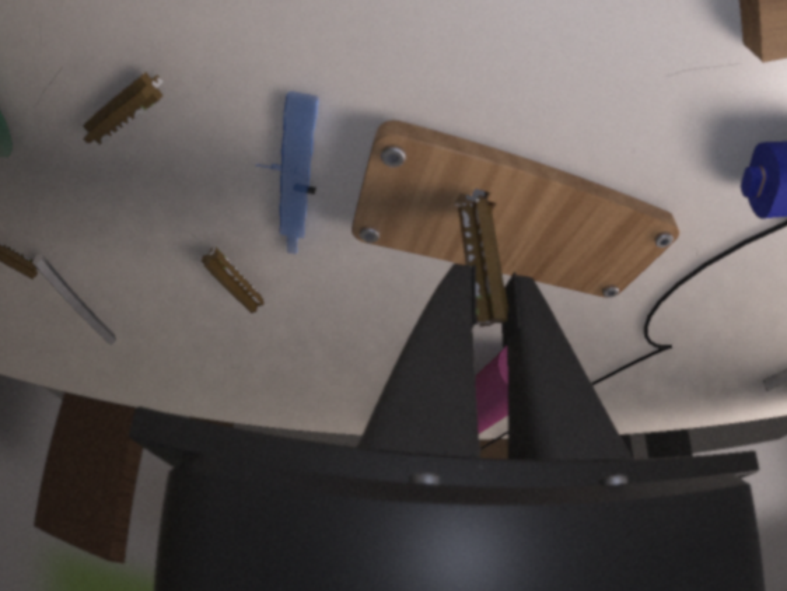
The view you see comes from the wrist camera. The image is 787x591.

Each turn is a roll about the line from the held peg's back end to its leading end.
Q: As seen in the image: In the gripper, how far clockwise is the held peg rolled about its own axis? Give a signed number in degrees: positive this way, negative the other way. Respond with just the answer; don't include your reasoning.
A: 6.0
